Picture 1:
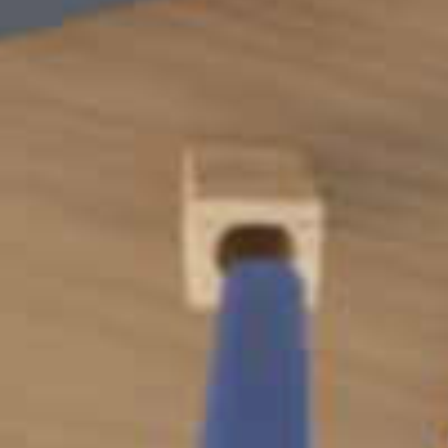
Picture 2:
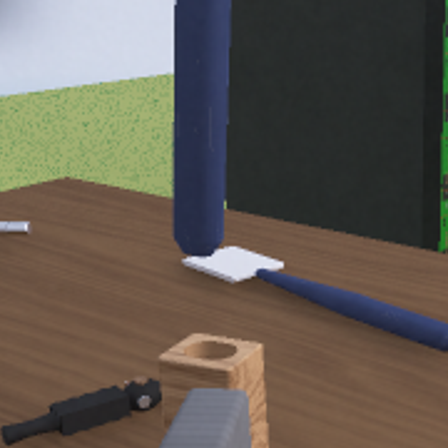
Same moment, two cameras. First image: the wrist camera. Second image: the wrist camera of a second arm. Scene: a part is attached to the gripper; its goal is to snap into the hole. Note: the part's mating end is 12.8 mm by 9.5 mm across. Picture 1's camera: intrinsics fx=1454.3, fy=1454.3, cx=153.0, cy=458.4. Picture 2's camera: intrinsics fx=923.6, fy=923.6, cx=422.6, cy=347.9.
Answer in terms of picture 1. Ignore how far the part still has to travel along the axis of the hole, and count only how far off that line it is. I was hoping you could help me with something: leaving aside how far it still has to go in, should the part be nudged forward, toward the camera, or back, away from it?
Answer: back
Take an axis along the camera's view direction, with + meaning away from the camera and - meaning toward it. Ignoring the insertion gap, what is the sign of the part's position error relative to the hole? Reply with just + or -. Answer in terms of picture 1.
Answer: -
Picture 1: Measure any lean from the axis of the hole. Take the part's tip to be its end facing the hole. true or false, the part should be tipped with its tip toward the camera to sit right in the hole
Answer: false
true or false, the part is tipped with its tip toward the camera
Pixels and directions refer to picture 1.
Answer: true
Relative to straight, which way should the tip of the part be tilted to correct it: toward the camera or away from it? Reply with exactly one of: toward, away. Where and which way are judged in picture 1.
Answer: away
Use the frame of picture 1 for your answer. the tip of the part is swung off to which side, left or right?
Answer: right
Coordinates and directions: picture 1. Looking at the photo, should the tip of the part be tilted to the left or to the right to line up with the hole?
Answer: To the left.
